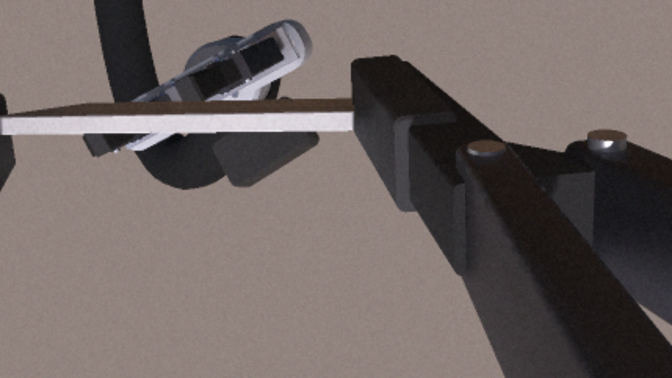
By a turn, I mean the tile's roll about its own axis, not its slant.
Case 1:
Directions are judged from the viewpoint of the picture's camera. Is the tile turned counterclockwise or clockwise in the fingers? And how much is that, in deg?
4° clockwise
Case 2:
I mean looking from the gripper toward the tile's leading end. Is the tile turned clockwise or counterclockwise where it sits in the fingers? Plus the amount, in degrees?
4° clockwise
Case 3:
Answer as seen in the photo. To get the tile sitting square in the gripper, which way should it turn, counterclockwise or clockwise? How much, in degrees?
4° counterclockwise
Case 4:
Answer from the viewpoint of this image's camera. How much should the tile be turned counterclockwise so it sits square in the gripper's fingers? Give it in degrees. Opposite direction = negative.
+4
